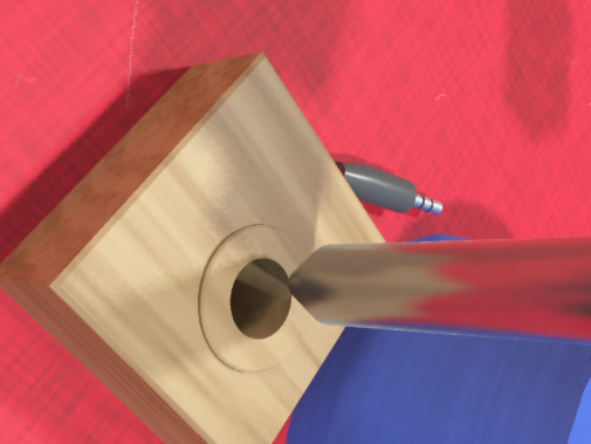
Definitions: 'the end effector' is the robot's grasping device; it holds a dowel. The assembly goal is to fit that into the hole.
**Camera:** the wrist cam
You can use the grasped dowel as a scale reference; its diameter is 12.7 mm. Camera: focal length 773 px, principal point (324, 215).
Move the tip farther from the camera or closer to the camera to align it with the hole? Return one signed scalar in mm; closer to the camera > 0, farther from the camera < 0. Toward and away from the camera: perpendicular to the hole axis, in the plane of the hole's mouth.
+5.1
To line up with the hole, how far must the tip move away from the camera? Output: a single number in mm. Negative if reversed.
-5.1
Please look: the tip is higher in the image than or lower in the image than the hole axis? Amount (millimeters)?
higher, 3.1 mm
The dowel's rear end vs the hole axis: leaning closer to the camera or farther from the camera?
closer
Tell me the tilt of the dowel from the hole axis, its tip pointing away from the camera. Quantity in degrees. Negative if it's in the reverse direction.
+2
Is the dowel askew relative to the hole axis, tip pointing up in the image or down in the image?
down
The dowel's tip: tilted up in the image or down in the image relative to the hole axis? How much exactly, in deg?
down, 3°
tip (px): (299, 283)
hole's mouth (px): (262, 298)
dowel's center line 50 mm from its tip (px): (579, 290)
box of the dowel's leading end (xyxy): [288, 269, 310, 298]
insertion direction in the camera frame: [-0.71, -0.01, 0.70]
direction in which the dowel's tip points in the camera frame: [-0.69, 0.05, 0.72]
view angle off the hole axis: 41°
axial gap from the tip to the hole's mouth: 2.9 mm
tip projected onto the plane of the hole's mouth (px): (287, 282)
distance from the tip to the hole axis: 6.0 mm
